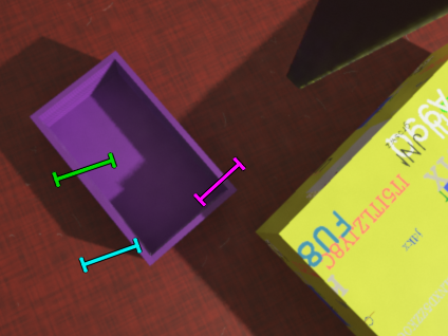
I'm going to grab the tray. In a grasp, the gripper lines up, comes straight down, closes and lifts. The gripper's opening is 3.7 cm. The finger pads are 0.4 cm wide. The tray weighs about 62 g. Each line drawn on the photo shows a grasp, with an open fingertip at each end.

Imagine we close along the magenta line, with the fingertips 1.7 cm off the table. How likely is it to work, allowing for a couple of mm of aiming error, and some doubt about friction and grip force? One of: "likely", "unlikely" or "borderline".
likely
